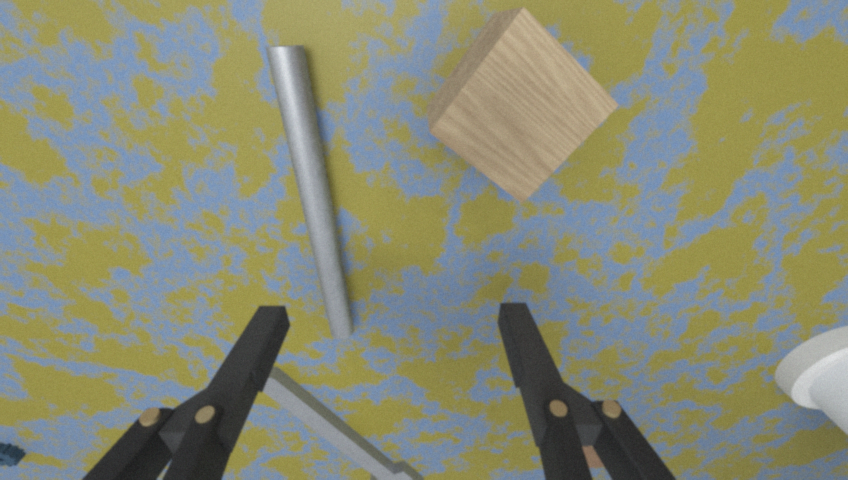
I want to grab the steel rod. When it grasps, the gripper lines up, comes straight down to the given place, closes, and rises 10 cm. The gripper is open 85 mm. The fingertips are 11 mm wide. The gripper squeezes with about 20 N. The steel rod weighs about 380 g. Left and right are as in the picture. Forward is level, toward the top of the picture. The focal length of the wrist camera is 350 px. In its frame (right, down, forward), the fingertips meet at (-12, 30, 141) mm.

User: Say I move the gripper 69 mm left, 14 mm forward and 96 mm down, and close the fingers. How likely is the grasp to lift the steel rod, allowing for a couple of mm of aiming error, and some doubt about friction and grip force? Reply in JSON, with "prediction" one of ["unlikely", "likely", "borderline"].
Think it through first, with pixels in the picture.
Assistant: Open fingertips: (219, 190) and (358, 189)
Their height above the table: 5 mm
Way in: clear.
The fingers overlap it by 13 mm from their tips.
Width at the pads: 18 mm
Once gripped, the pads press on it about 5° from head-on.
Weight: about 380 g
Center of mass: (320, 220), 20 mm horizontally from the middle of where it's gripped
The pads can hold that.
Answer: {"prediction": "likely"}

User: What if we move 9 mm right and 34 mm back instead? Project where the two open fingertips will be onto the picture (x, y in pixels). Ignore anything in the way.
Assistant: (322, 371) and (509, 368)

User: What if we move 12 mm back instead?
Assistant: (294, 337) and (495, 334)

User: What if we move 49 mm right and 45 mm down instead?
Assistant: (411, 253) and (575, 251)

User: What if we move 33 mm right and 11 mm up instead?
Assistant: (367, 335) and (591, 332)

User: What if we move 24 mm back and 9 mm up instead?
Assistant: (292, 374) and (496, 371)

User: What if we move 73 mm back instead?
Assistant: (317, 421) and (482, 418)

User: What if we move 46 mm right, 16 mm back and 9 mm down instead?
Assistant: (404, 327) and (591, 325)

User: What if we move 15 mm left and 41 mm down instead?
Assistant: (283, 258) and (452, 256)
